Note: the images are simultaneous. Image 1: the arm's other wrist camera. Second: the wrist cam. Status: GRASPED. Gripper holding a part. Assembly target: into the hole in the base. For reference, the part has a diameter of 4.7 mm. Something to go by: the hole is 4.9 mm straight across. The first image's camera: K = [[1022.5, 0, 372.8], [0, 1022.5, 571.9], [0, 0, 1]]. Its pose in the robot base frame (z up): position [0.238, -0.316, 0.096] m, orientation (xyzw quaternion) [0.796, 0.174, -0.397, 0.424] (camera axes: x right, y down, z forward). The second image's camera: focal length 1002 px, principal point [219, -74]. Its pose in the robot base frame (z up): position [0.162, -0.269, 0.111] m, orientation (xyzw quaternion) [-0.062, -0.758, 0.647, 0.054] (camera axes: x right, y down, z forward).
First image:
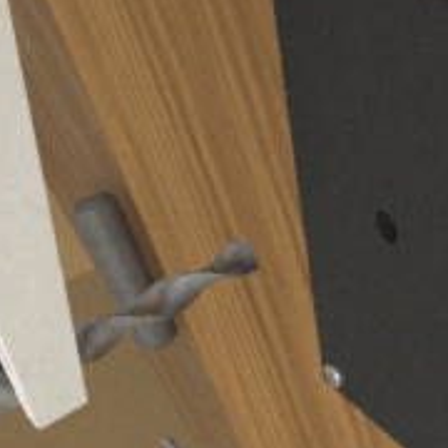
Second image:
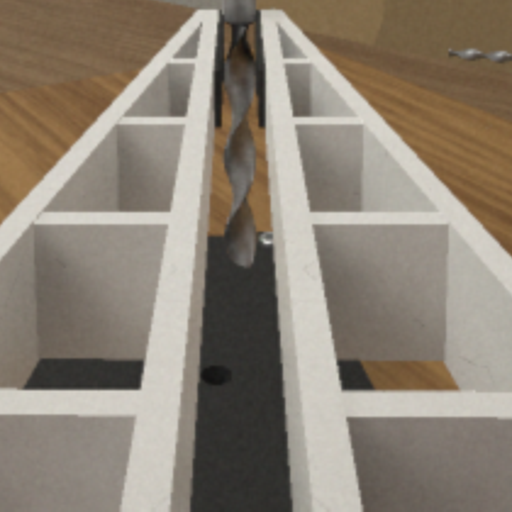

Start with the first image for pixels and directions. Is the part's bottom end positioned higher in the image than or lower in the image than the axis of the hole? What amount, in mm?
Higher, 5.4 mm
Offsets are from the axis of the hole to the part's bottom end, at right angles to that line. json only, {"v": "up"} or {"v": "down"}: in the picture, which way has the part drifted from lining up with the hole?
{"v": "up"}
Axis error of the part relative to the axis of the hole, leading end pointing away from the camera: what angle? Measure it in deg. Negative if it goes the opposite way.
0
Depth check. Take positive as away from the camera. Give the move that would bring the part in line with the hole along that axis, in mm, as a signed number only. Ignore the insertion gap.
+1.3
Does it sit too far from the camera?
No.
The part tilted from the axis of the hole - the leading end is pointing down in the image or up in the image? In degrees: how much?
Up, 1°
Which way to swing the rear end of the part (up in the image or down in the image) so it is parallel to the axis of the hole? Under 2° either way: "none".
none
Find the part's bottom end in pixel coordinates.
[250, 253]
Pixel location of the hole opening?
[386, 227]
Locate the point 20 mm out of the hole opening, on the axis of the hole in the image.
[271, 290]
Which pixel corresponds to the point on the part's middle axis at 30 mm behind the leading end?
[52, 363]
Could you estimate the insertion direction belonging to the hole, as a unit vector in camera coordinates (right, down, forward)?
[0.78, -0.54, 0.33]
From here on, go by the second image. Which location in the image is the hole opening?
[216, 375]
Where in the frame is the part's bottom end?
[240, 260]
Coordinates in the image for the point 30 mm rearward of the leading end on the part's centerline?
[239, 55]
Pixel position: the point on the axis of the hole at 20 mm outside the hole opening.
[216, 250]
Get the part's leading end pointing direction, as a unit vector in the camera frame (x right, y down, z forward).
[0.01, 0.99, 0.14]
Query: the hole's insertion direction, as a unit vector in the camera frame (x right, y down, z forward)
[0.00, 0.99, 0.16]
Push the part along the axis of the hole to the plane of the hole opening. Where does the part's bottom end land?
[239, 393]
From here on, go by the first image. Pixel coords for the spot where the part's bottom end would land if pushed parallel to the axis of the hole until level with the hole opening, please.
[372, 188]
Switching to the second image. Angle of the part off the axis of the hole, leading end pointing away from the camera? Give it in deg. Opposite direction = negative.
-1
